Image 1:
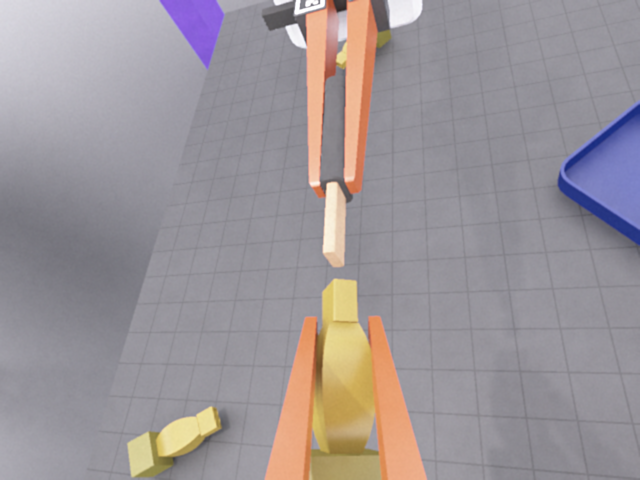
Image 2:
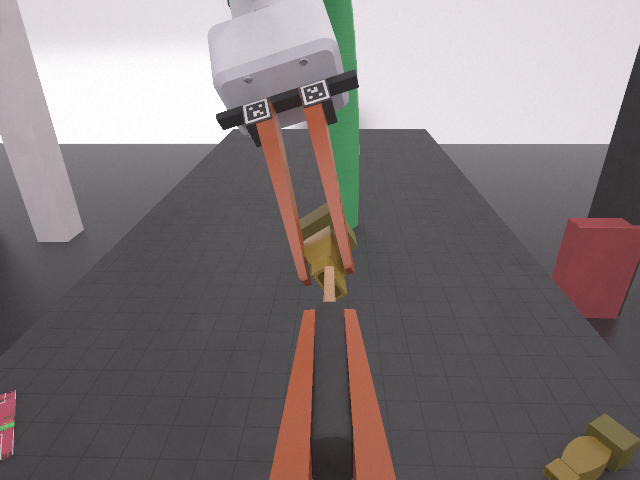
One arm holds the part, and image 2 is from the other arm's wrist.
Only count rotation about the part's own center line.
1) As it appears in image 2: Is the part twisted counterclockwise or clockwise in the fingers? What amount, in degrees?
counterclockwise, 16°
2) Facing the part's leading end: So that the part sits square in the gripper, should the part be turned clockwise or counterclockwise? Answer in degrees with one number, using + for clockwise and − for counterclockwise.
16
